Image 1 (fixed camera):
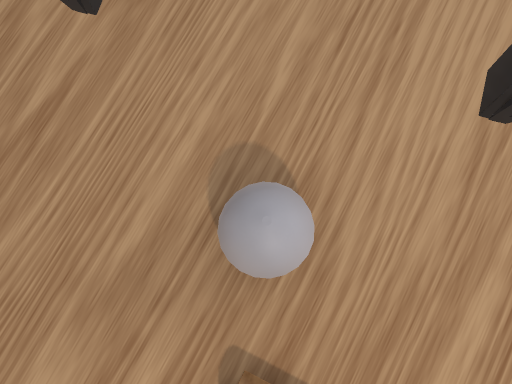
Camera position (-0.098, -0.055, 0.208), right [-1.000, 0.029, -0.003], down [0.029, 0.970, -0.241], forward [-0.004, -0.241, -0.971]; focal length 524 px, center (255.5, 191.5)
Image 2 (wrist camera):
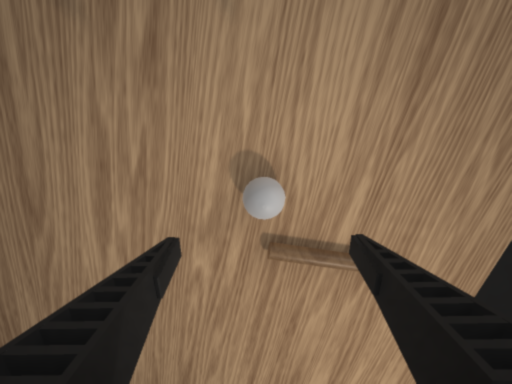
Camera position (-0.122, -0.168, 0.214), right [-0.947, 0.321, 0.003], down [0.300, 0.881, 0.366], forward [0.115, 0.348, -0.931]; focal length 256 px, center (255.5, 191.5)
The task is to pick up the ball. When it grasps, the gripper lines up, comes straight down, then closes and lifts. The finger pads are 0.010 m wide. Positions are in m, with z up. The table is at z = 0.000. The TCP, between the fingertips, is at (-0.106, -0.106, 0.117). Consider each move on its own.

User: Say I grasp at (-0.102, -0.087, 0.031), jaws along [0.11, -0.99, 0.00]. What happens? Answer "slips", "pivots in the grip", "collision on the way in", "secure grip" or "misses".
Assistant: slips

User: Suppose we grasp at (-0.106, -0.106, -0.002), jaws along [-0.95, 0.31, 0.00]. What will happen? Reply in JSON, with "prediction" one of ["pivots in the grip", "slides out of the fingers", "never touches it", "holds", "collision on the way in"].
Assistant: {"prediction": "collision on the way in"}

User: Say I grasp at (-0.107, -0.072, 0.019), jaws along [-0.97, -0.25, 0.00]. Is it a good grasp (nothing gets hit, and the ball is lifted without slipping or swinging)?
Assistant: No.

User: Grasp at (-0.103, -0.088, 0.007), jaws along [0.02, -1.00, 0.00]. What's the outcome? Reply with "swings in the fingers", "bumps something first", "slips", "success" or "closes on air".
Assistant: success

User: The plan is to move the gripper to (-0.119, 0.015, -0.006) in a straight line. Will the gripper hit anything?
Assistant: Yes.
